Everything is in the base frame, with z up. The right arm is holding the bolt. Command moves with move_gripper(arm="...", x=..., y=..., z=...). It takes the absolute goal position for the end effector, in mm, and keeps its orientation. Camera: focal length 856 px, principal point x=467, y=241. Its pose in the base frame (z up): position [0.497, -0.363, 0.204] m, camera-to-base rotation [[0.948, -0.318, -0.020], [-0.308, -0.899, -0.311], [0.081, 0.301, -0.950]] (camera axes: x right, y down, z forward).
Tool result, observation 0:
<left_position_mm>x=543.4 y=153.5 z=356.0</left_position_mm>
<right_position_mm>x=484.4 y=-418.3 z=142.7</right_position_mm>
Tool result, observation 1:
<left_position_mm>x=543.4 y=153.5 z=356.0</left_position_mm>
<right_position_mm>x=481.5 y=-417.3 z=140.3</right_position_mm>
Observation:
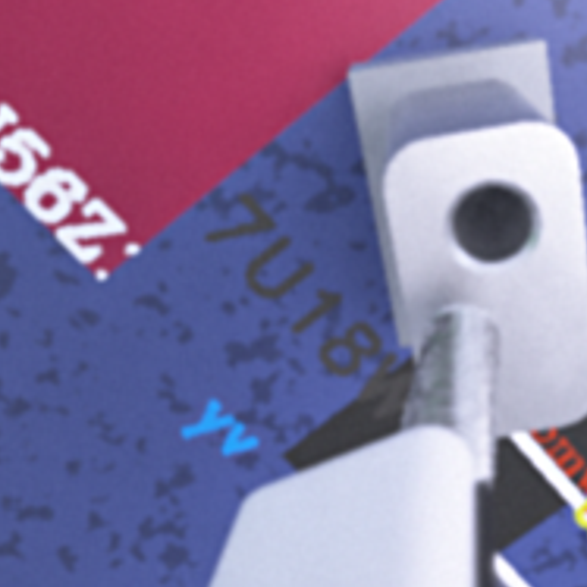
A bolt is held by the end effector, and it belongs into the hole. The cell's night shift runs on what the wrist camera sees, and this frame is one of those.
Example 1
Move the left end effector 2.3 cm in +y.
move_gripper(arm="left", x=543.4, y=176.5, z=356.0)

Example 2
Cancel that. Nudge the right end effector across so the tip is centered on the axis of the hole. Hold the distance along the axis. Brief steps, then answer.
Now at x=481.5 y=-417.3 z=140.3
Move by x=9.8 y=11.8 z=0.0
x: 481.5 + 9.8 = 491.3
y: -417.3 + 11.8 = -405.5
z: 140.3 + 0.0 = 140.3
Answer: move_gripper(arm="right", x=491.3, y=-405.5, z=140.3)
